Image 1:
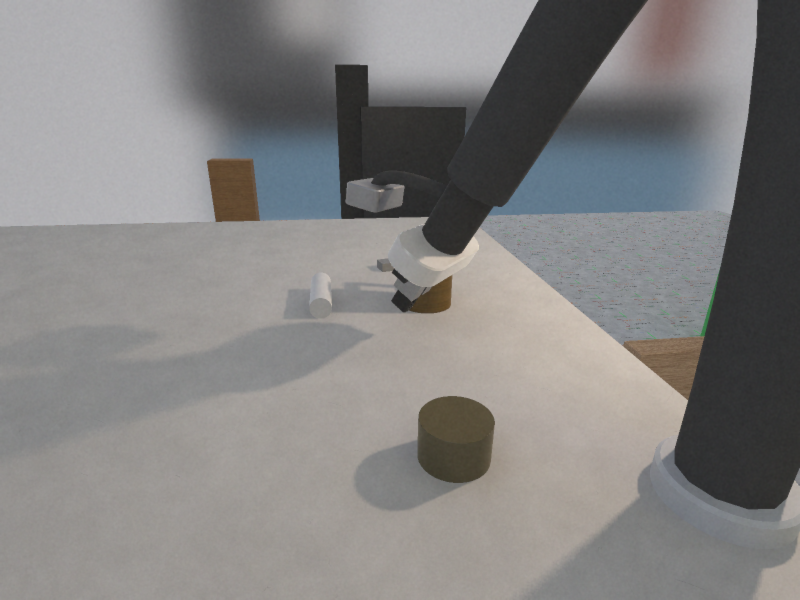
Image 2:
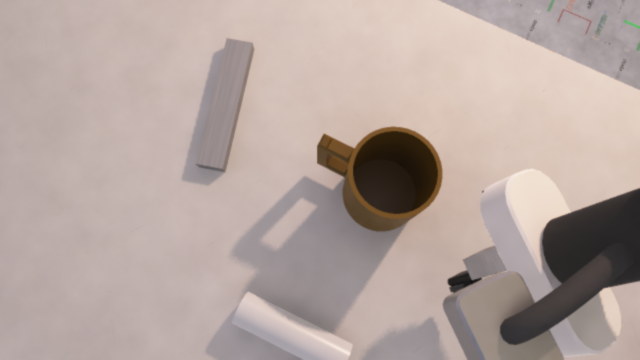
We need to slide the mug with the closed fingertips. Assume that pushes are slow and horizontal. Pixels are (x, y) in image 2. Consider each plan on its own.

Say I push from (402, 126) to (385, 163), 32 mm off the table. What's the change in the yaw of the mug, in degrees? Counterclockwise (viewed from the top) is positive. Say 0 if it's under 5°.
0

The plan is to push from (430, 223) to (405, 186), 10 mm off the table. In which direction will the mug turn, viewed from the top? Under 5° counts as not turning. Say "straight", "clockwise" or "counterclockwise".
counterclockwise

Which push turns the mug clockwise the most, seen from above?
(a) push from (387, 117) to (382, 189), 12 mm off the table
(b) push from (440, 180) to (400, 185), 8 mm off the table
(a)

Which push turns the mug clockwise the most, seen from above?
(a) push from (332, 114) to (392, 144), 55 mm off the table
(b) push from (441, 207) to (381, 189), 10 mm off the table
(a)
